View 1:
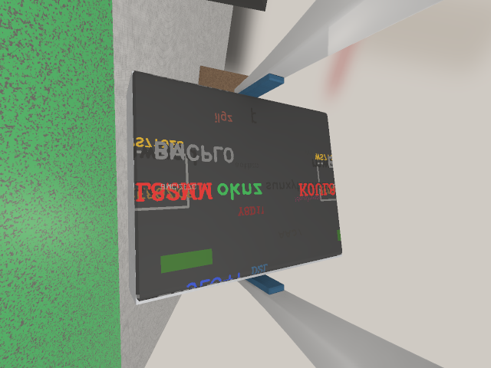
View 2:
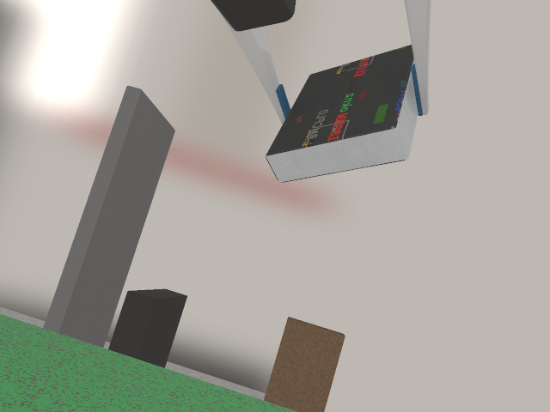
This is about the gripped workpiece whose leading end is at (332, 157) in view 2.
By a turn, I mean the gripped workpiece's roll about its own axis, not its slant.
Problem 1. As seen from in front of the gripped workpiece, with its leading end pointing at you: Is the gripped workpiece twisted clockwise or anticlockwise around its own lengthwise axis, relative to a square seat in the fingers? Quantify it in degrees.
7.5 deg anticlockwise
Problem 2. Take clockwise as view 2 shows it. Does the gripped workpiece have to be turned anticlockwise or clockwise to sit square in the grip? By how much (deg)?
7.5 deg clockwise
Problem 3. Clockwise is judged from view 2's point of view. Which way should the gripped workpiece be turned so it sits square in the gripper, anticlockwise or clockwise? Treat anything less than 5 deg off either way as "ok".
clockwise
